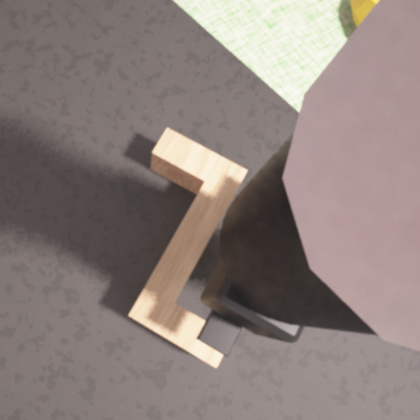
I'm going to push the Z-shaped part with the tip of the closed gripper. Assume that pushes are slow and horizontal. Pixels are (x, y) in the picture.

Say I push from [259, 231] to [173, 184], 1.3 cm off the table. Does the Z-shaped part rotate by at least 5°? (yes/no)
yes
